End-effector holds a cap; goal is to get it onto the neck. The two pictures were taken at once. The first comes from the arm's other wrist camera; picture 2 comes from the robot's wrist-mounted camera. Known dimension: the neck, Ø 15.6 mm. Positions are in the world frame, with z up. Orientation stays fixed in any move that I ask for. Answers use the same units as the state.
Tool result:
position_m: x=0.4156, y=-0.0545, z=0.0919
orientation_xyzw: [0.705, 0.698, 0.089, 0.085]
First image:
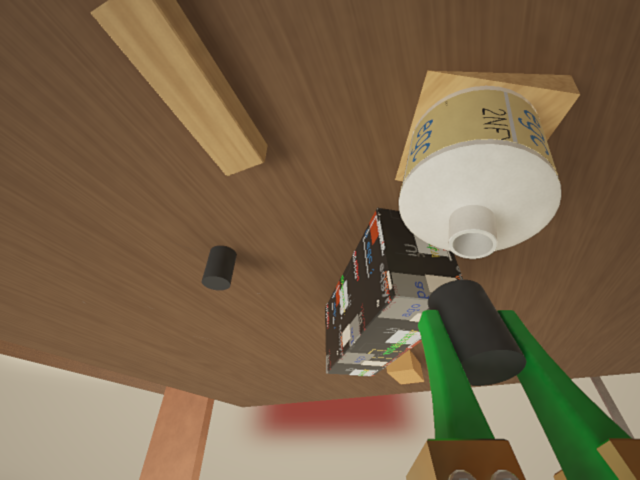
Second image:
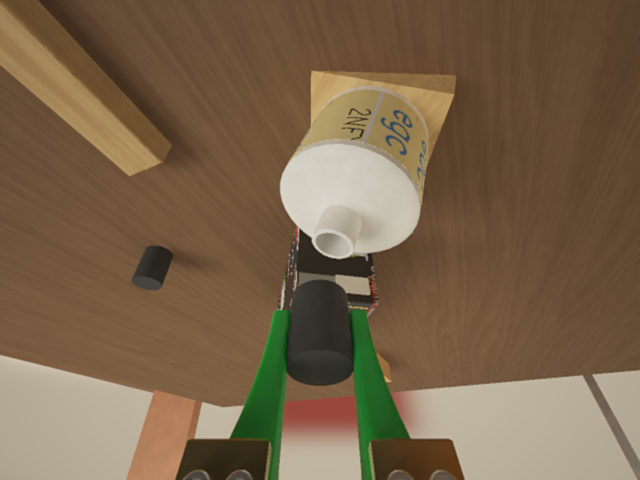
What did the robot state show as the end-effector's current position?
x=0.4156, y=-0.0545, z=0.0919

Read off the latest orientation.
[0.705, 0.698, 0.089, 0.085]
